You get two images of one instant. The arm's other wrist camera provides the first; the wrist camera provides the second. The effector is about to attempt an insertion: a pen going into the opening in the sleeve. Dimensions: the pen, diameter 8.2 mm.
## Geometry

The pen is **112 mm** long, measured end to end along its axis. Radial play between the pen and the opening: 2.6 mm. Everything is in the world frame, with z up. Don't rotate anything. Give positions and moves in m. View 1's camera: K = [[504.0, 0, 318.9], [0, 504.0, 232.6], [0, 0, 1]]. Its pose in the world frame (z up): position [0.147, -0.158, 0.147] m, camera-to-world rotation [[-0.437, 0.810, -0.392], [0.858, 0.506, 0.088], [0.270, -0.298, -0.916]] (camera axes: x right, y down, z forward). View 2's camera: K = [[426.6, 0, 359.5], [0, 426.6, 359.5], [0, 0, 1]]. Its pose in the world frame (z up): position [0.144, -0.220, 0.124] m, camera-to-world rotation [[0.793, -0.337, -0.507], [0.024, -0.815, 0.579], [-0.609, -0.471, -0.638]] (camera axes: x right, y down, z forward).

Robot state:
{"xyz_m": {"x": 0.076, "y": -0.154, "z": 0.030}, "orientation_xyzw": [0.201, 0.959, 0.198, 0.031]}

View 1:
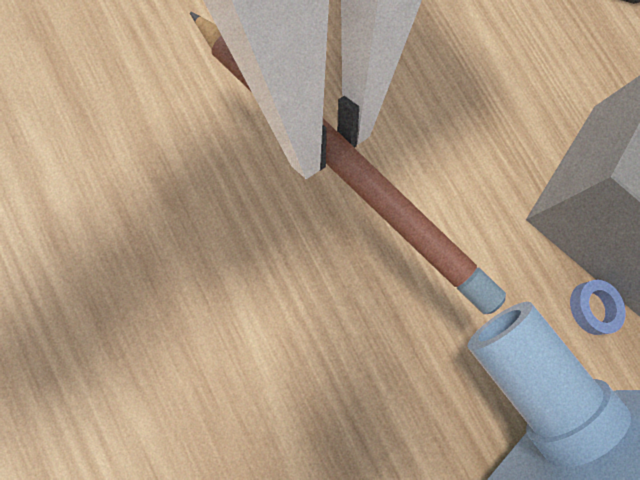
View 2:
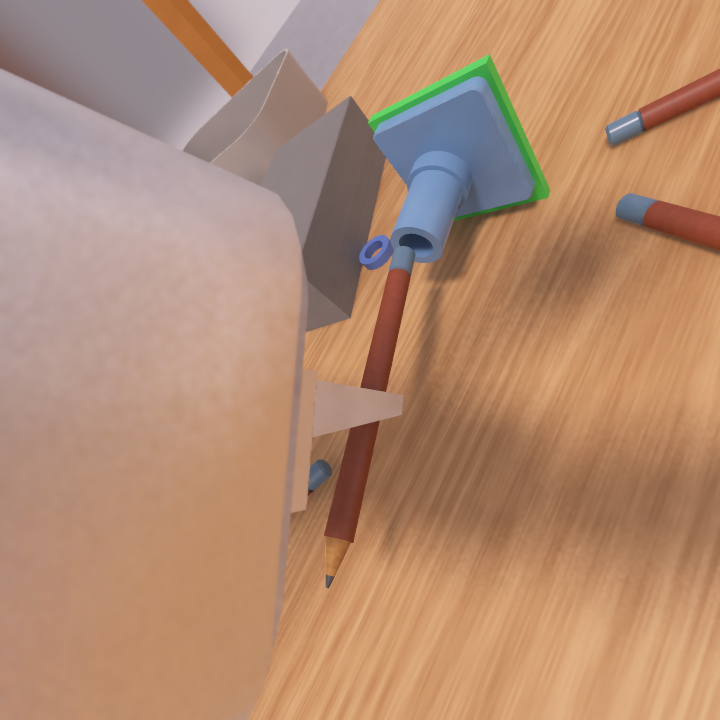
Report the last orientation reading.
[0.201, 0.959, 0.198, 0.031]

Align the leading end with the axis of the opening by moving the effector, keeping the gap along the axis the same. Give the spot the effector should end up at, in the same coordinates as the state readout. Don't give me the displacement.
{"x": 0.077, "y": -0.154, "z": 0.027}

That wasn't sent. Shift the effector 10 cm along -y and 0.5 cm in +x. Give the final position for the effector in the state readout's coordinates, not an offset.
{"x": 0.081, "y": -0.254, "z": 0.030}
